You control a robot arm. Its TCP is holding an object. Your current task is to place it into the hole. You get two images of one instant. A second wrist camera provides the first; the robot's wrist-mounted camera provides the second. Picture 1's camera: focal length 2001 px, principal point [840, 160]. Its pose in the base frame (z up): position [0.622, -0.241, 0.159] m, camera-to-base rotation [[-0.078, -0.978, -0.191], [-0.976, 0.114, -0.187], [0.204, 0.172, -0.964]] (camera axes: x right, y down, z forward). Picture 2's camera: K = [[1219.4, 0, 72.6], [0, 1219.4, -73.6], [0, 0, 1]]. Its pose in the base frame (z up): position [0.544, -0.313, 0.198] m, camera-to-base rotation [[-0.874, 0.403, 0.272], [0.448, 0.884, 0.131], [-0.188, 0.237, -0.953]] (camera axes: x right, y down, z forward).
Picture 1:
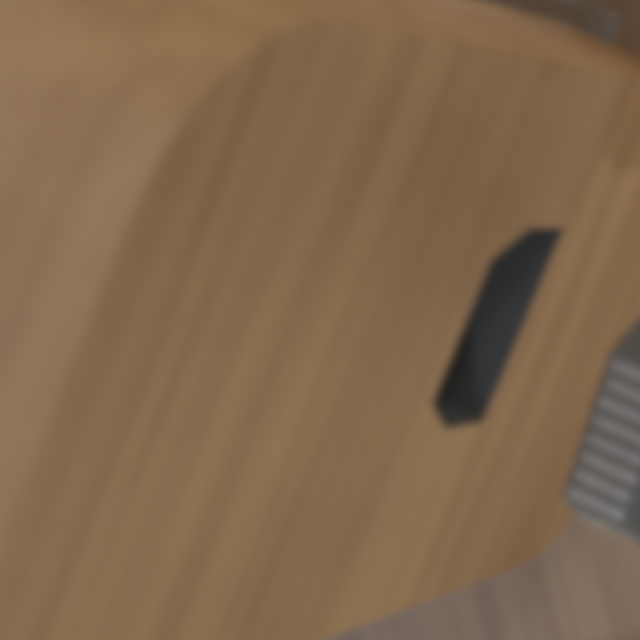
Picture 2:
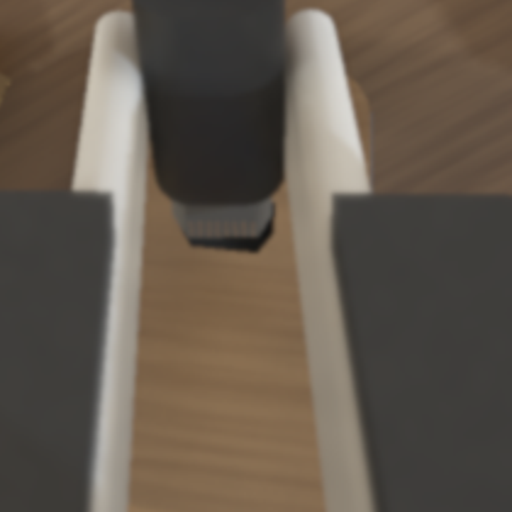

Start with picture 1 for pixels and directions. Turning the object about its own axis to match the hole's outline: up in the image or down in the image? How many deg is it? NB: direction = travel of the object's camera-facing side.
6° up
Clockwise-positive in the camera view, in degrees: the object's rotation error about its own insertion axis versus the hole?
-6°
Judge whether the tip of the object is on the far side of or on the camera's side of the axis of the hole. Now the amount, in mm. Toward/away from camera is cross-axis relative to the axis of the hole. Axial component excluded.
5.1 mm to the camera's side
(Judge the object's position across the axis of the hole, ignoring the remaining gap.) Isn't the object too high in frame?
No
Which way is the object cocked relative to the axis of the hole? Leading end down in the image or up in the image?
Down
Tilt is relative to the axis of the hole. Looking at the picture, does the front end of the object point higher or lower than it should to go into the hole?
lower
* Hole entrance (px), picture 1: [493, 328]
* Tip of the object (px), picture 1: [615, 410]
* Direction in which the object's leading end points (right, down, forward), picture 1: [-0.89, -0.36, 0.27]
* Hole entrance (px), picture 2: [226, 223]
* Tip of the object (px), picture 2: [222, 211]
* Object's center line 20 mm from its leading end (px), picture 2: [216, 121]
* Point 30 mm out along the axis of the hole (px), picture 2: [227, 95]
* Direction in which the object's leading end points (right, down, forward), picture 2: [0.12, 0.72, 0.69]
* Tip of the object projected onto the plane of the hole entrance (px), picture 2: [221, 255]
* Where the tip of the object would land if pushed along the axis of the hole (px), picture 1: [456, 329]
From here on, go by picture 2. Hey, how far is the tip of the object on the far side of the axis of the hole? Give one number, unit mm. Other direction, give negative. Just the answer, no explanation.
-5.1
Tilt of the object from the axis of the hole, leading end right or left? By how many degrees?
2° right
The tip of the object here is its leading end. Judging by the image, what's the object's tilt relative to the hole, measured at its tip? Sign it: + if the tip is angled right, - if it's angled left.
2°
